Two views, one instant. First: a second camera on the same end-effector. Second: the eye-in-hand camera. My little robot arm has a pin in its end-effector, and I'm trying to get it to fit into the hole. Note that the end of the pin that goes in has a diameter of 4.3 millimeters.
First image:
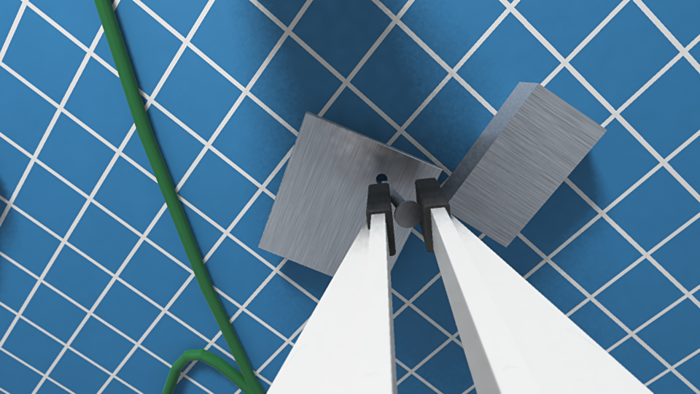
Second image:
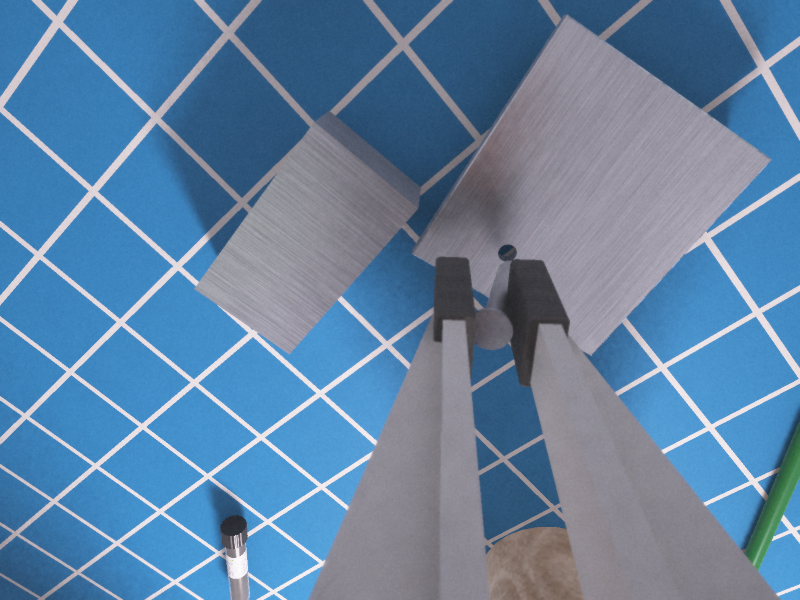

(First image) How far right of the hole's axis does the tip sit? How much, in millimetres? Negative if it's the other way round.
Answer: 0.3
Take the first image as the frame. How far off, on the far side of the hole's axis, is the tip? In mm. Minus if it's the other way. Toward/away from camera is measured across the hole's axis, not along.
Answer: -0.4
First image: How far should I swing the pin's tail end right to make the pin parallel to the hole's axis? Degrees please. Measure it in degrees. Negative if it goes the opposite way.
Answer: -12
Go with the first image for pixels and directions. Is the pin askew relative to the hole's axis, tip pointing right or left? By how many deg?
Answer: 12° left
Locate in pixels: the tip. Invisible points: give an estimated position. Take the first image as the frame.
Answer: (382, 181)
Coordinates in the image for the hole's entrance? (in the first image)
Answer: (381, 179)
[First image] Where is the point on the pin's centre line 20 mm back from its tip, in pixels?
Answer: (393, 196)
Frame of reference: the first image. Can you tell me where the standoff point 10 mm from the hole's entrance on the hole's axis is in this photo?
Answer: (381, 186)
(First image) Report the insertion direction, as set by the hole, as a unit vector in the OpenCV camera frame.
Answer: [0.07, -0.32, 0.94]
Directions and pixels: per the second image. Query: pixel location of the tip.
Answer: (508, 261)
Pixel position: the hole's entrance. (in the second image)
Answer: (507, 253)
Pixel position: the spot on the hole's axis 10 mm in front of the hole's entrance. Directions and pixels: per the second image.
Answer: (511, 267)
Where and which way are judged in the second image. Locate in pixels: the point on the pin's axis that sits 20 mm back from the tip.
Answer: (500, 291)
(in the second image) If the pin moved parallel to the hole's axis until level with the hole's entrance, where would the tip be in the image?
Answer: (506, 254)
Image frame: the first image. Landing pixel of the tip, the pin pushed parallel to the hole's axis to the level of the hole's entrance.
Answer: (382, 178)
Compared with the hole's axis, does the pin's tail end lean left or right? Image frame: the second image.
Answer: left
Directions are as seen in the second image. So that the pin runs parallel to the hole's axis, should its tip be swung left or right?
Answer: left
